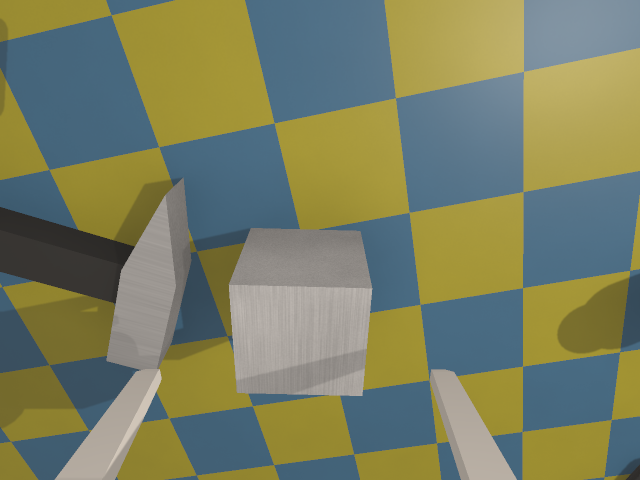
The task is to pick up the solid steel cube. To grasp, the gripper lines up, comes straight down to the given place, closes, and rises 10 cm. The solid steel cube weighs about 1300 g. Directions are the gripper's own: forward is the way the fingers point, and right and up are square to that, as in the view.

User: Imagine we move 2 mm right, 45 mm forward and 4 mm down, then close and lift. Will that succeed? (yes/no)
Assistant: yes
